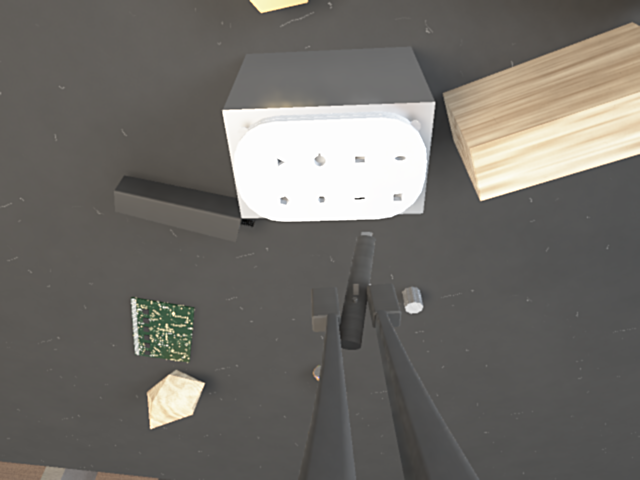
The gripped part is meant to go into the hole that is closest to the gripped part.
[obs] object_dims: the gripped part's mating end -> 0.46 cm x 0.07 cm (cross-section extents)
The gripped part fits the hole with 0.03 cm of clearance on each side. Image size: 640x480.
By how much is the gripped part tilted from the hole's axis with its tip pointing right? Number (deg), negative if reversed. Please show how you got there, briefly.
Tip at (366, 232)
50 mm back along its center line: (352, 318)
If it were straight, that would be at (377, 318)
The difference has a component of 24.7 px left
At about 3.09 px/mm, that's 24.7 / 3.09 = 8.0 mm
Its tail end leans asin(8.0 / 50) = 9° that way, so its tip points right
=> 9
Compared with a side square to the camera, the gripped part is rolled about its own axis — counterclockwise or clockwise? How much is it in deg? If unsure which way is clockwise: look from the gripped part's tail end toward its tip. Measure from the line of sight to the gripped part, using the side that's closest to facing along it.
counterclockwise, 7°
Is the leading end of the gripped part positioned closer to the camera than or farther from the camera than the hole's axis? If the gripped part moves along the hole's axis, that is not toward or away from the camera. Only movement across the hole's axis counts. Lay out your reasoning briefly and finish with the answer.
Tip at (366, 232), hole at (359, 198)
Gap along the axis ≈ 21.0 mm
Pushed straight in, it lands at (363, 207)
Its miss has a component of 9.4 px farther from the camera
Scale that way ≈ 1.89 px/mm
Offset = 9.4 / 1.89 = 5.0 mm
=> farther
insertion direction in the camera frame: [0.02, -0.57, 0.82]
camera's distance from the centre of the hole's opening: 19.3 cm
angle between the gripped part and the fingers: 13°
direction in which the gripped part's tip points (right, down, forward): [0.18, -0.57, 0.80]
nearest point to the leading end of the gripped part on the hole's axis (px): (362, 223)
